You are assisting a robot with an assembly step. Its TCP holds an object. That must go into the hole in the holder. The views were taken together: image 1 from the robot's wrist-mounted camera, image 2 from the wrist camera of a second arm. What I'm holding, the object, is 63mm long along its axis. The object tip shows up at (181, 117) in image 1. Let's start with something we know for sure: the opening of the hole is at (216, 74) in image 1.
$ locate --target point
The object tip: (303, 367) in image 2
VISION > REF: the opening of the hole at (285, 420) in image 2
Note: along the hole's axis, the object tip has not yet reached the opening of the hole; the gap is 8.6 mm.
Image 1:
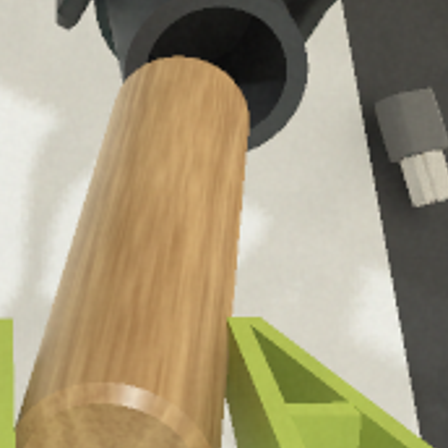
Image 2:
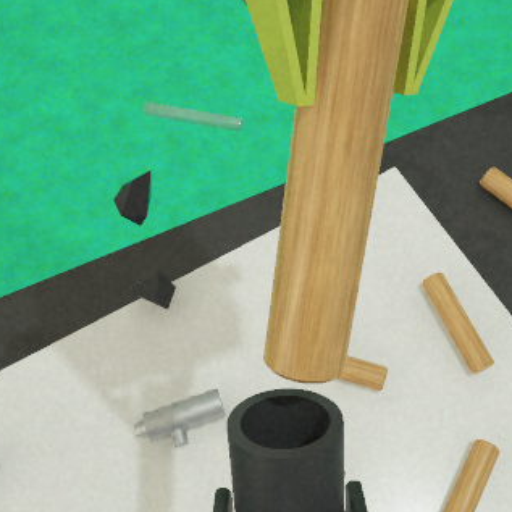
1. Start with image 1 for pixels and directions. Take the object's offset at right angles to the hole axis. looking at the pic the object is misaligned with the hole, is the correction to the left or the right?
to the right
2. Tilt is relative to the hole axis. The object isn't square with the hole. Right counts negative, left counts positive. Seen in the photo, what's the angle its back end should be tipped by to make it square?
-11°
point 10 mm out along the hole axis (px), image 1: (229, 109)
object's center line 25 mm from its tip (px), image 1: (159, 225)
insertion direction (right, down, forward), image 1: [-0.02, -0.37, 0.93]
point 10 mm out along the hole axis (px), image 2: (282, 371)
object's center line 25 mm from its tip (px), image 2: (324, 229)
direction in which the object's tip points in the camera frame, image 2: [-0.13, 0.94, 0.31]
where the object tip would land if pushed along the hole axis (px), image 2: (304, 408)
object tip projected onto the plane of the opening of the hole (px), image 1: (171, 86)
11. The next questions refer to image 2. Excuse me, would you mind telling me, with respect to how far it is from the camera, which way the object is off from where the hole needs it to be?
Too far from the camera
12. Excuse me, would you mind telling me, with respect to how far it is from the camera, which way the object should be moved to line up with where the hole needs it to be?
Nearer the camera
